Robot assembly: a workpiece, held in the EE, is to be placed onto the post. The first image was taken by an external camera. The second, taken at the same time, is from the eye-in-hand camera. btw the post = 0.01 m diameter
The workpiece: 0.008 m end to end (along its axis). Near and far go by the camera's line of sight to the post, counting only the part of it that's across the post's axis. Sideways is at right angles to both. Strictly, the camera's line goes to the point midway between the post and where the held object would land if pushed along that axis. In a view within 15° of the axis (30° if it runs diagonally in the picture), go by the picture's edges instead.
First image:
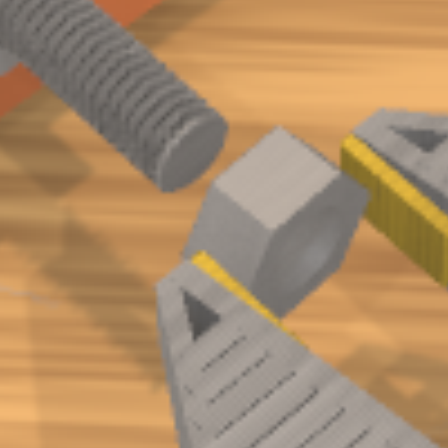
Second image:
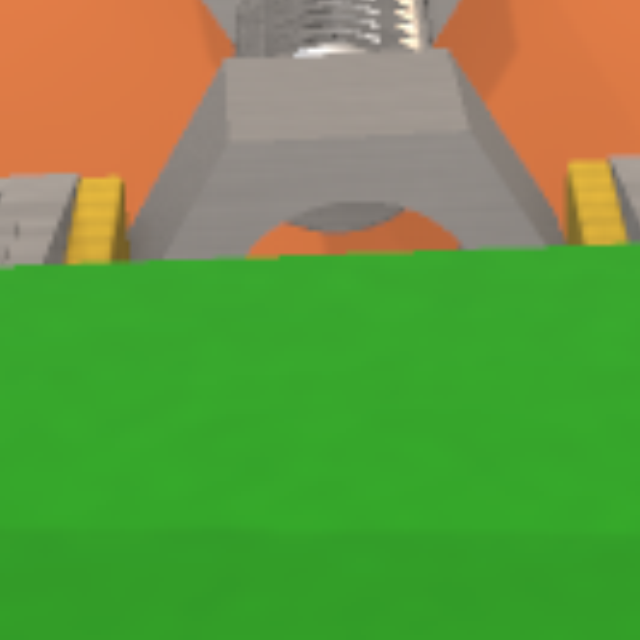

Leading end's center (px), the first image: [245, 200]
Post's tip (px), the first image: [193, 155]
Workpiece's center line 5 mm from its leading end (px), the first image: [281, 229]
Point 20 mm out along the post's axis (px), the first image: [332, 279]
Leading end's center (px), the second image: [342, 222]
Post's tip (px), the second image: [337, 143]
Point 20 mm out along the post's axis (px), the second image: [342, 372]
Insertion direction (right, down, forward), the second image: [-0.12, -0.45, 0.88]
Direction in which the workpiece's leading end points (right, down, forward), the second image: [-0.17, -0.44, 0.88]
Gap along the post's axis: 7.4 mm
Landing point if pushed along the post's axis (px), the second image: [340, 146]
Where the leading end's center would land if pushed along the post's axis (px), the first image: [195, 155]
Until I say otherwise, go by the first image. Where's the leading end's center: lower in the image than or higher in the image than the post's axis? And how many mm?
0.1 mm higher
